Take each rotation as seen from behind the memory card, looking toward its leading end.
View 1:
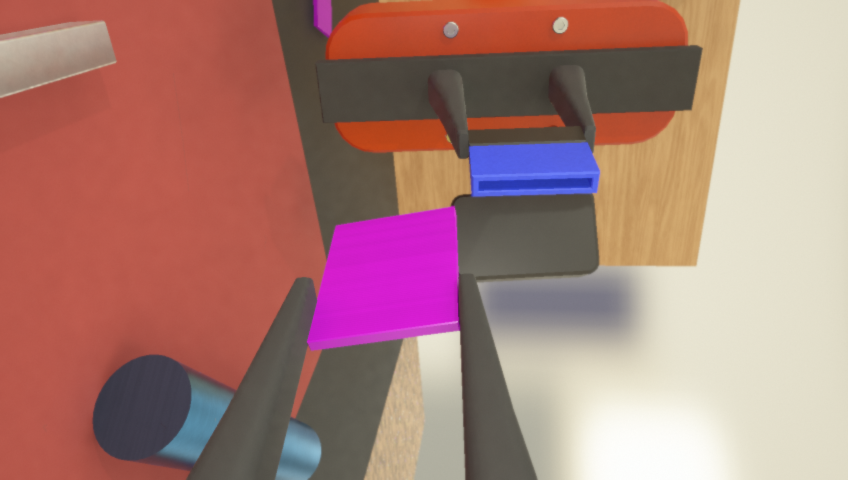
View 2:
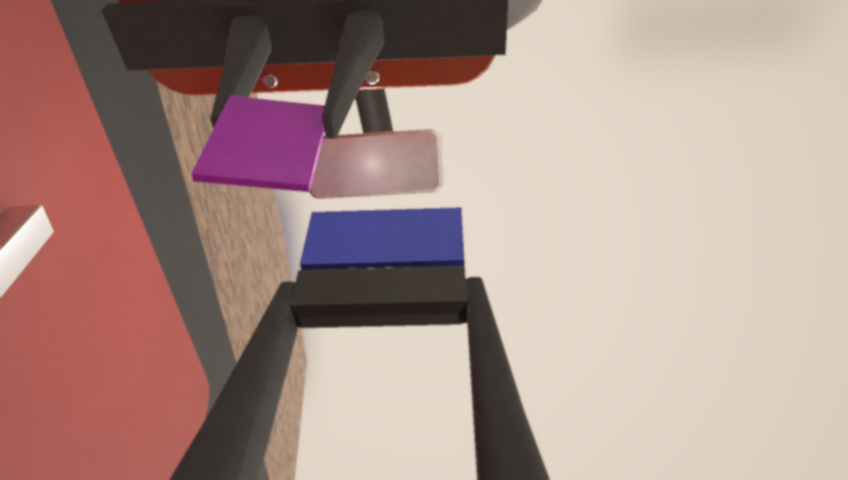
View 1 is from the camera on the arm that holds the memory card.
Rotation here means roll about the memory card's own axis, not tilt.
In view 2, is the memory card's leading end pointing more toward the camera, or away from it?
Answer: toward
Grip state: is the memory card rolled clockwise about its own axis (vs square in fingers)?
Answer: no
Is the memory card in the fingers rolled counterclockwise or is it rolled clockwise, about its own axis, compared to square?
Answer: counterclockwise
